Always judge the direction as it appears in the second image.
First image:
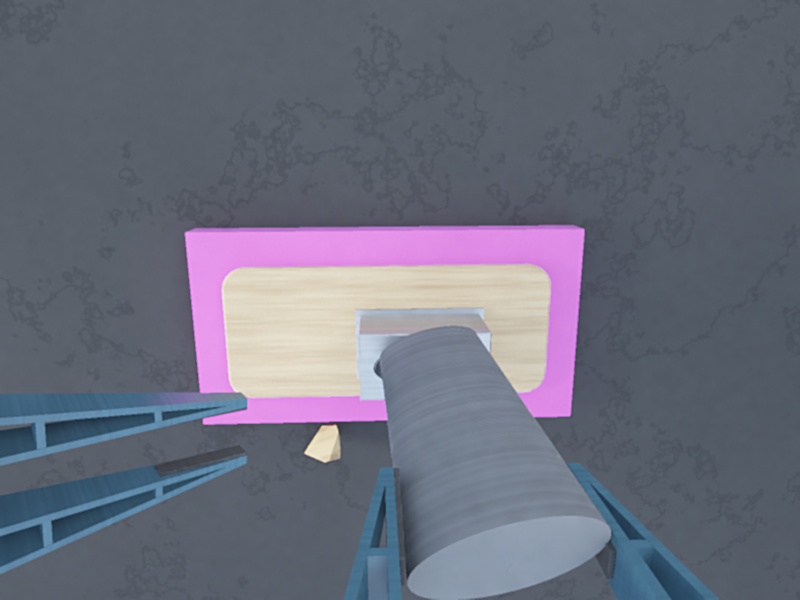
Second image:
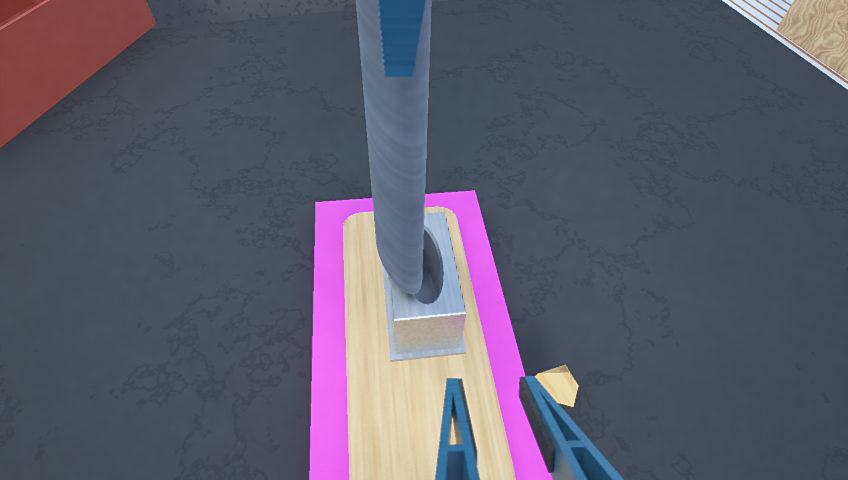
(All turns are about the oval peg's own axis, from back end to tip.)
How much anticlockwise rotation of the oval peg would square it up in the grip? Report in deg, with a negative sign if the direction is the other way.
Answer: -14
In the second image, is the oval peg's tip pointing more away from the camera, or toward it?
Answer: Away
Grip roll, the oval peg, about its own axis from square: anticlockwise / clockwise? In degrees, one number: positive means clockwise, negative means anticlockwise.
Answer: -14
